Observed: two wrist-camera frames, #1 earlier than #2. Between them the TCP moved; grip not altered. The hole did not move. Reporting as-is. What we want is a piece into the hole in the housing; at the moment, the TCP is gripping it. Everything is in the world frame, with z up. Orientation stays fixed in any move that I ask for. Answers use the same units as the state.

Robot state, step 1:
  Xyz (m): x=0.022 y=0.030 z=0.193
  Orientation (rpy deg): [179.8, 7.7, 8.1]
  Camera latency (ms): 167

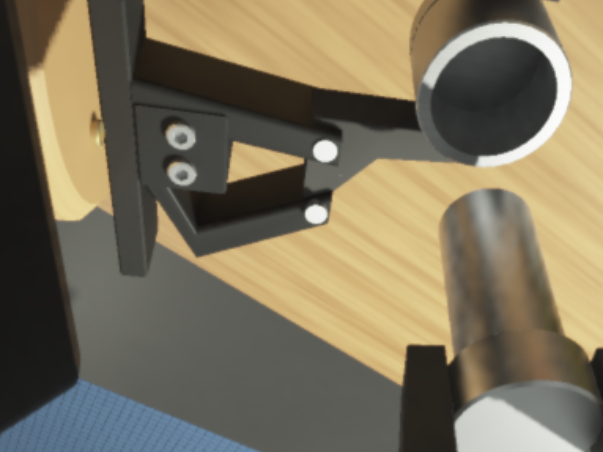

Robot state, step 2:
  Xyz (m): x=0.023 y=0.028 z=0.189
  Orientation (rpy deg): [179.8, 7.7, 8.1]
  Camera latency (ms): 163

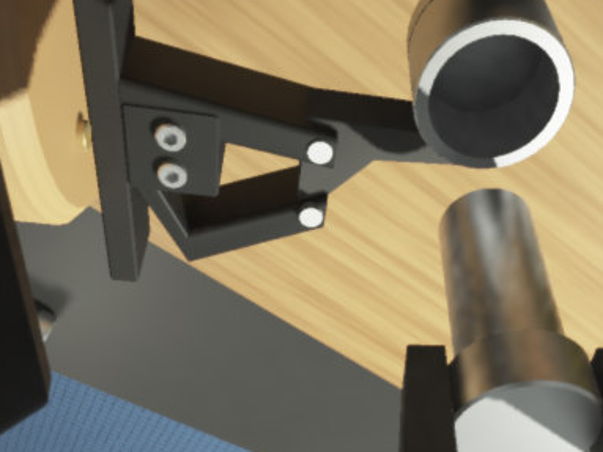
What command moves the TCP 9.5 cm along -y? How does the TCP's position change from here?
x=0.000 y=-0.095 z=0.000
